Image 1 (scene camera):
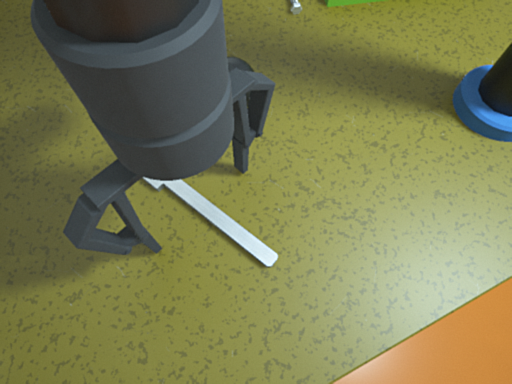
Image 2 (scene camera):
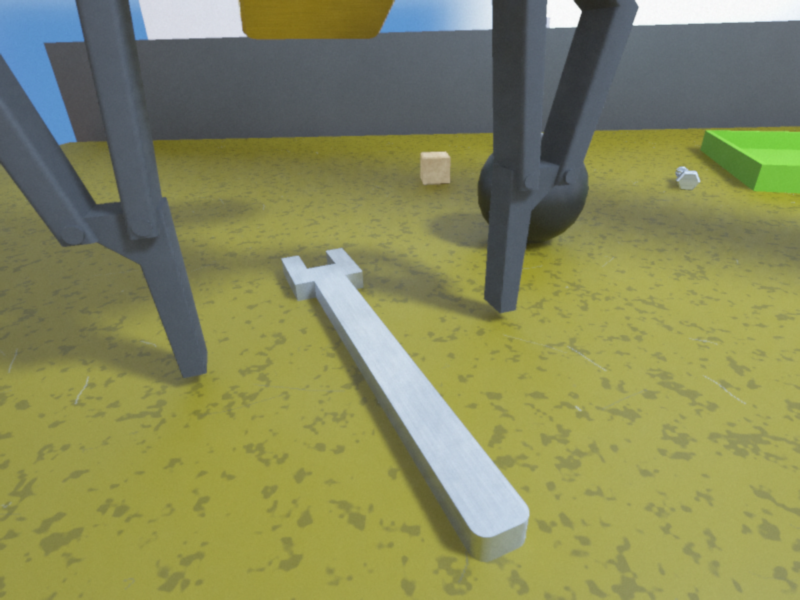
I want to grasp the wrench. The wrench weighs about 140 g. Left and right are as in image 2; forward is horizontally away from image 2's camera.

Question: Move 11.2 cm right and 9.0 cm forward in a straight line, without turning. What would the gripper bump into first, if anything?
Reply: The wrench
